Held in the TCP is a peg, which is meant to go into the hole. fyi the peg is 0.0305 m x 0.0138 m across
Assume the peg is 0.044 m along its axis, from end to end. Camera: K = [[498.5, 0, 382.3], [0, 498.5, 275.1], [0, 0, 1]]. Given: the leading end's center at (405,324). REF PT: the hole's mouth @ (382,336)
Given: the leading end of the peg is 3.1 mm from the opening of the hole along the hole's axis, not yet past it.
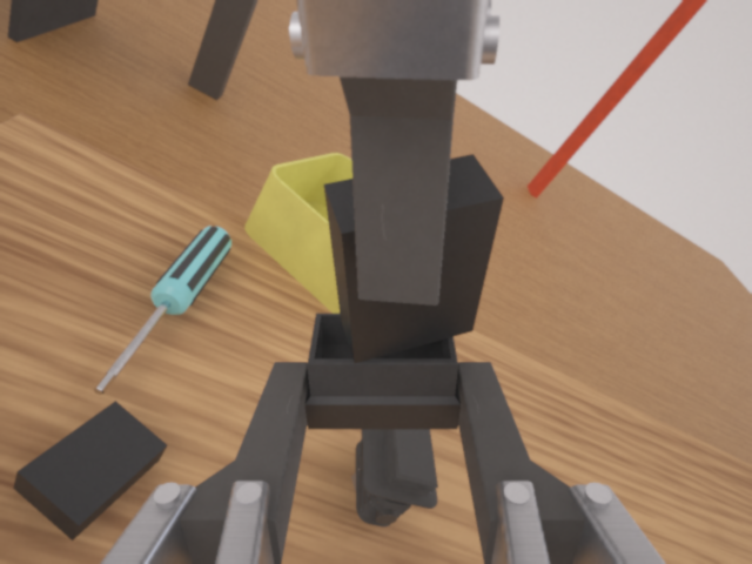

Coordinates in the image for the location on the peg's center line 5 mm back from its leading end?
(406,313)
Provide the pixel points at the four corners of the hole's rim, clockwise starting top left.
(321,315), (444,315), (451,359), (314,359)
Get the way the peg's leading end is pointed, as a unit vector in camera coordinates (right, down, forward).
[0.01, 0.64, 0.77]
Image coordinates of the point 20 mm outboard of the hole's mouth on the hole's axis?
(382,271)
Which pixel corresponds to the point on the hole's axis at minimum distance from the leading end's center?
(382,327)
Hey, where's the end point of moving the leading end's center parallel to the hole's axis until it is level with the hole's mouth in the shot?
(405,334)
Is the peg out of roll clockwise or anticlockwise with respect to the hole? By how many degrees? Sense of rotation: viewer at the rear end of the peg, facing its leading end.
anticlockwise, 17.1°
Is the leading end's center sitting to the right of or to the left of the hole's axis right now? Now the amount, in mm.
right, 6 mm
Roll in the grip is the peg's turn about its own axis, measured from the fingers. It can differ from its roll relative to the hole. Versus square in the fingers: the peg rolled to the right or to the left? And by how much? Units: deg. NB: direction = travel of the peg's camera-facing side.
right, 24.4°
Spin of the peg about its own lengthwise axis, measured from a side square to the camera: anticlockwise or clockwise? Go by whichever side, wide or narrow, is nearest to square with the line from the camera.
anticlockwise
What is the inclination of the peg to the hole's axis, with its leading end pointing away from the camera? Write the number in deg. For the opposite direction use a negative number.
14.9
